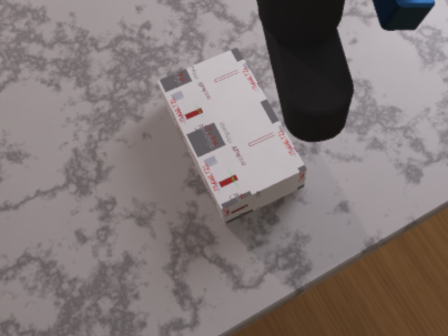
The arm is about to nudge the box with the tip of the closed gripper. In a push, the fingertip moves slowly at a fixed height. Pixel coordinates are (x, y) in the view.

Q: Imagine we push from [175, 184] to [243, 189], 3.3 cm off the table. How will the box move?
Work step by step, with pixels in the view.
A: In the view, it goes mostly right.
The center of mass is at [230, 133]. Projected to the push's height, it's at [230, 128].
The push's line passes below the center of mass.
Pushing right, below the center of mass, turns it counterclockwise.
Answer: It slides, and turns counterclockwise by about 25° (seen from above).
